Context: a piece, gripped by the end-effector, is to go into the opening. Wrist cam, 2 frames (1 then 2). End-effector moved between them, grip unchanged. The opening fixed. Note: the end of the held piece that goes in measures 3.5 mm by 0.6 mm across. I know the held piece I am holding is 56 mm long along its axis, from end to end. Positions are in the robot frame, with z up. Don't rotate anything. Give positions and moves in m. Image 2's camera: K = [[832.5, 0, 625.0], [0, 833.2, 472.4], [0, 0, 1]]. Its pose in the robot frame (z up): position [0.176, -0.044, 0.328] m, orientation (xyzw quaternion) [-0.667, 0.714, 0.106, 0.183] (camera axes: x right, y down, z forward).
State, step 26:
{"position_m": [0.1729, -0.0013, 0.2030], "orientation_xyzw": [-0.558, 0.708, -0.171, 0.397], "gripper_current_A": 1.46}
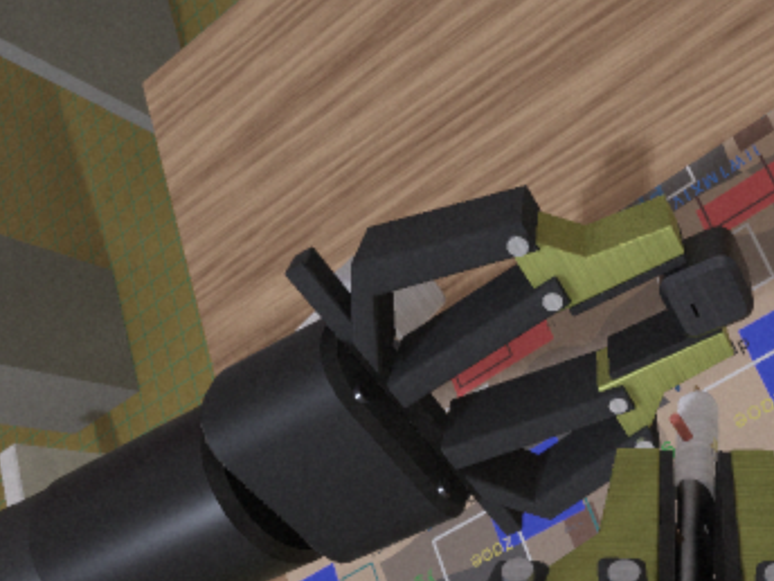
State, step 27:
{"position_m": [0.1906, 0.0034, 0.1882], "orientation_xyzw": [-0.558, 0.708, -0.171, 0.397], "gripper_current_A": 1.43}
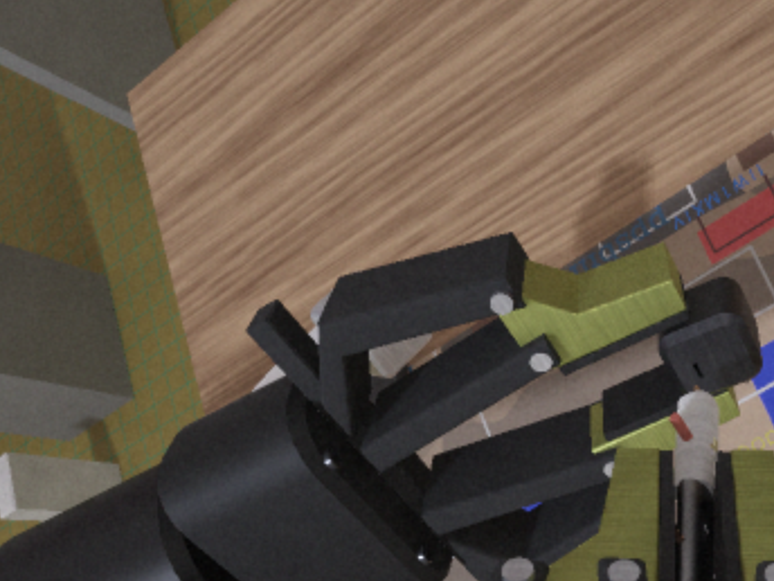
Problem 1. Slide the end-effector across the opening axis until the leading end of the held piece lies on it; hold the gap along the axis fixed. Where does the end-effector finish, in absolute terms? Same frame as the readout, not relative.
[0.1906, 0.0034, 0.1882]
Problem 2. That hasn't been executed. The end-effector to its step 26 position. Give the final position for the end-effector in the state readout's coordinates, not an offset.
[0.1729, -0.0013, 0.2030]
